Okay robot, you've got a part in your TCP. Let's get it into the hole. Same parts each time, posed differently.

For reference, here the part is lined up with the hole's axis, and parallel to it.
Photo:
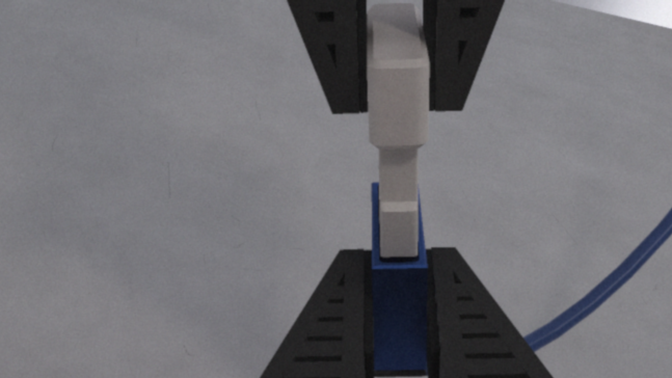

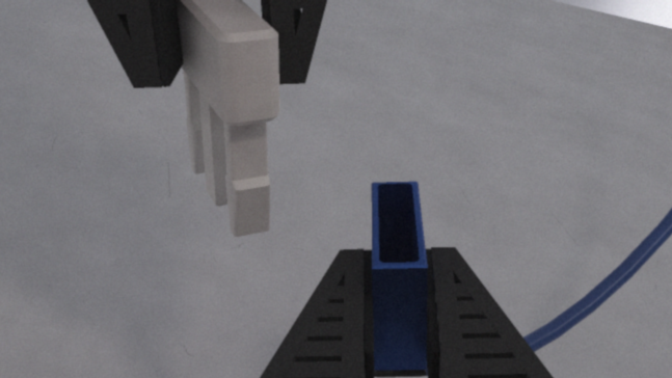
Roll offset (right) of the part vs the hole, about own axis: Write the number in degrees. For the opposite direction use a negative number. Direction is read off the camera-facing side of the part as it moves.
+24
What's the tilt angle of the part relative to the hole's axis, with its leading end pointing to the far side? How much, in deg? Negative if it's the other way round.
+2
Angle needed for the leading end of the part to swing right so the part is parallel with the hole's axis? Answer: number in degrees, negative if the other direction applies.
+3
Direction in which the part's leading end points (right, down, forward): [-0.03, 0.83, 0.56]
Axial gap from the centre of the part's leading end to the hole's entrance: 6.6 mm

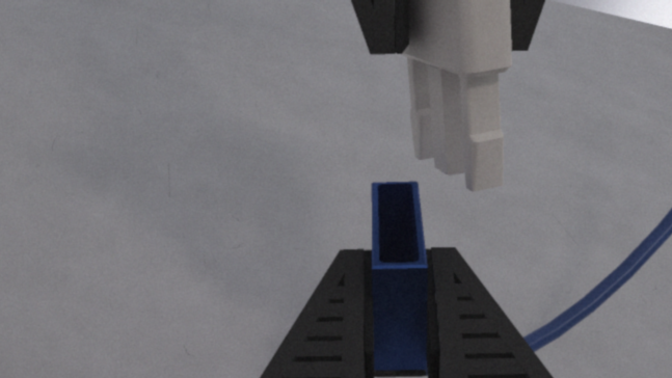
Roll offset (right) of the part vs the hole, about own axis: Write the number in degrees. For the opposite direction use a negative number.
+20
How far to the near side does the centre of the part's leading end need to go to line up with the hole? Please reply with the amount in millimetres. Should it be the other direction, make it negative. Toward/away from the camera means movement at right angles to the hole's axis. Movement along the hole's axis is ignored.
+13.8
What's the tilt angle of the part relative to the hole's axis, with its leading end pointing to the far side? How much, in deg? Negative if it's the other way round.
-7
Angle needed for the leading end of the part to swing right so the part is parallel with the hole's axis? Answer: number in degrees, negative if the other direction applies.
-5
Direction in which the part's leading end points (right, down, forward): [0.11, 0.91, 0.41]
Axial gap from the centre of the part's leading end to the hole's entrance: 3.9 mm

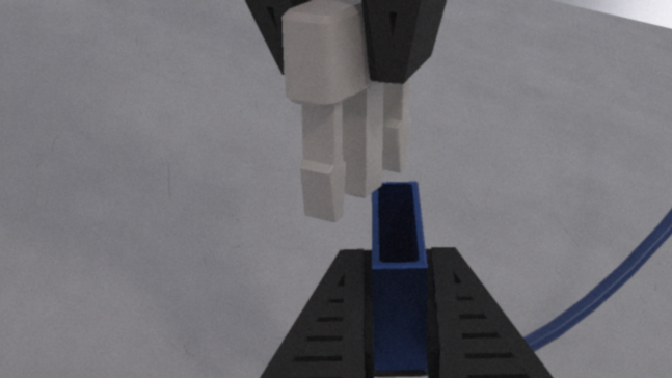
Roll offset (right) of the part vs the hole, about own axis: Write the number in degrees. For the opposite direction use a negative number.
-28
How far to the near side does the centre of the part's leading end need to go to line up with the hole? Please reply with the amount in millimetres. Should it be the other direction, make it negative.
+1.5
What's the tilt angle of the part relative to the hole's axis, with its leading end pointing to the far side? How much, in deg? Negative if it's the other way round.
-2
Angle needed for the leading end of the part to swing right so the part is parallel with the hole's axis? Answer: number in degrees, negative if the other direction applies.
+2
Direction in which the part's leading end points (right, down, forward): [0.00, 0.86, 0.51]
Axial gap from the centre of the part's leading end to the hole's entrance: 5.6 mm

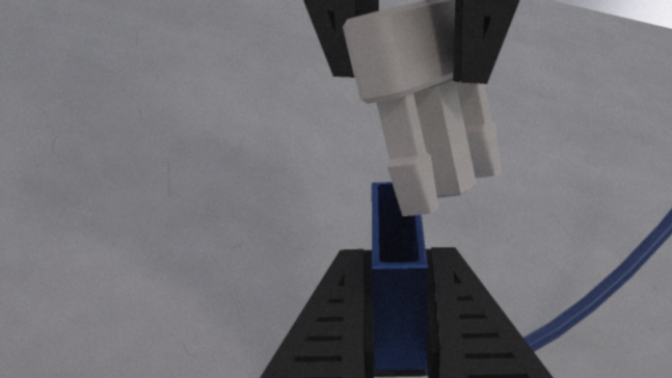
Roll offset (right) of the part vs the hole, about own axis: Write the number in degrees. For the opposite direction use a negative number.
-33
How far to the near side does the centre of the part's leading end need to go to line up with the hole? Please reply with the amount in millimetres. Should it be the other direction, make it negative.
+6.4
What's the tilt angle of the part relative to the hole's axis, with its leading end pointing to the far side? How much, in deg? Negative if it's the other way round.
-14
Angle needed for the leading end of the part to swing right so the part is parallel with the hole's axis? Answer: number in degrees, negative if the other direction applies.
-13
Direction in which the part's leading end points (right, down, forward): [0.24, 0.93, 0.28]
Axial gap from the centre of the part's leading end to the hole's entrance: 2.5 mm
